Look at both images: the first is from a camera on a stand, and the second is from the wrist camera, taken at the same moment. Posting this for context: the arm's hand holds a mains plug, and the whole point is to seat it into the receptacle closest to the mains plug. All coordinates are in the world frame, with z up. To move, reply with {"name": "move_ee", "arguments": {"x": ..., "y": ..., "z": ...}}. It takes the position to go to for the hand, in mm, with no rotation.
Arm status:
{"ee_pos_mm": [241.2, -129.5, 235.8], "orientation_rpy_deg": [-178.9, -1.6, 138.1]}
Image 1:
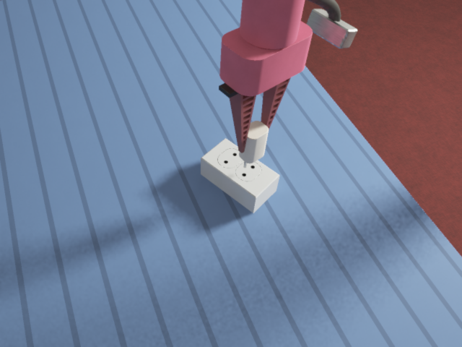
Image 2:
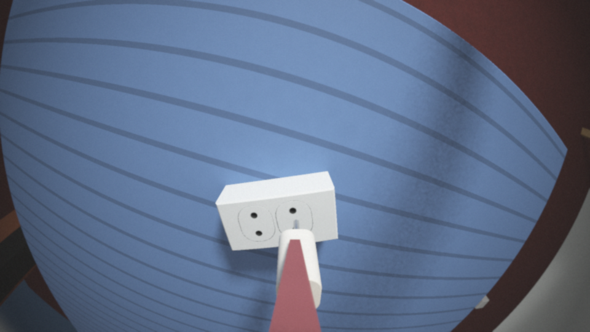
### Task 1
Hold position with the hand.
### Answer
{"name": "move_ee", "arguments": {"x": 241.2, "y": -129.5, "z": 235.8}}
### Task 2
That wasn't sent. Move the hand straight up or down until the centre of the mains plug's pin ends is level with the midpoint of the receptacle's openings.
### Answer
{"name": "move_ee", "arguments": {"x": 241.2, "y": -129.5, "z": 219.1}}
